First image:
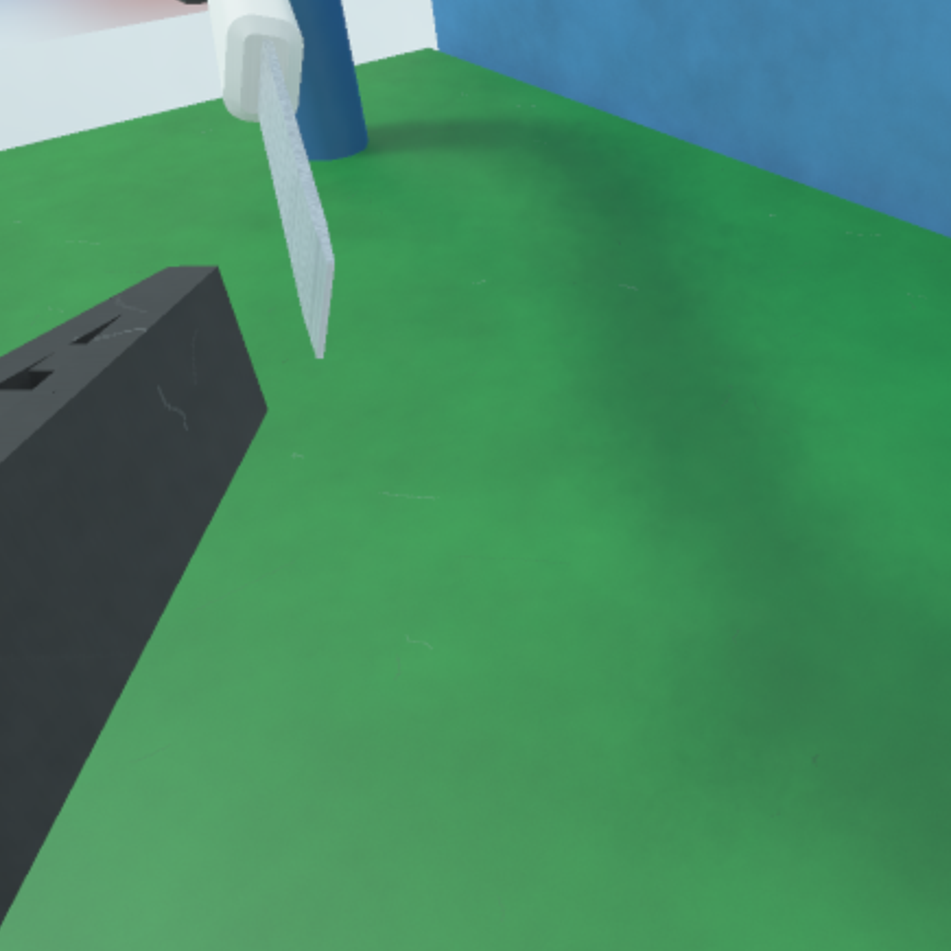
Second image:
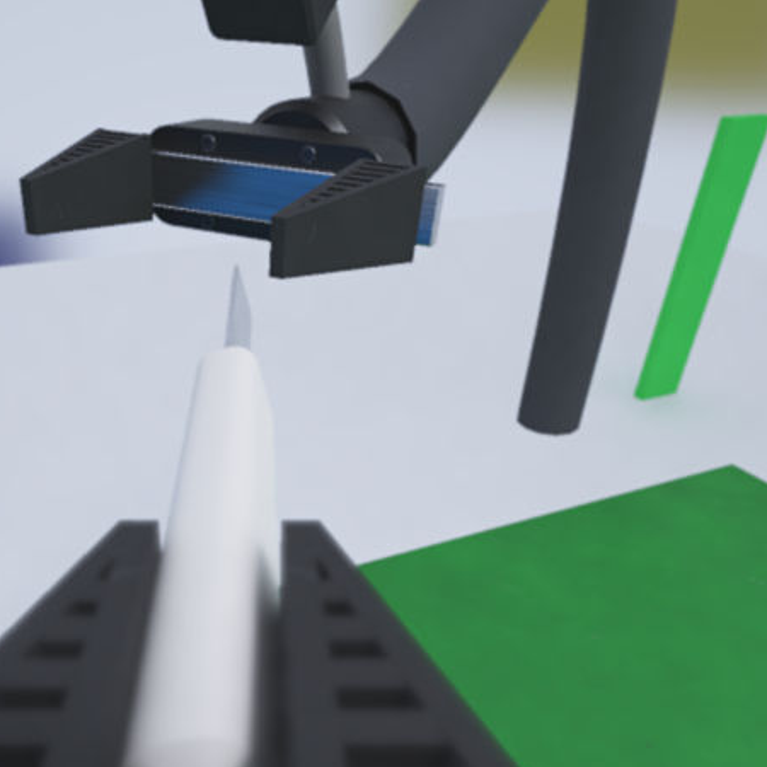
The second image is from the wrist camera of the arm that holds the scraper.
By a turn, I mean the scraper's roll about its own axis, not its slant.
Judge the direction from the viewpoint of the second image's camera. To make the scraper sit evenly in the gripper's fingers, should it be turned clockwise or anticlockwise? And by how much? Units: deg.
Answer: clockwise, 16°
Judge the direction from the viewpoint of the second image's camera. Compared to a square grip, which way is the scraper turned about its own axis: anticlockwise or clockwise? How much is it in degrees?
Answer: anticlockwise, 16°
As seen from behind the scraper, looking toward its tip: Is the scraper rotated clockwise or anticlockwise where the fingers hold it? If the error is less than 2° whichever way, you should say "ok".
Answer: anticlockwise
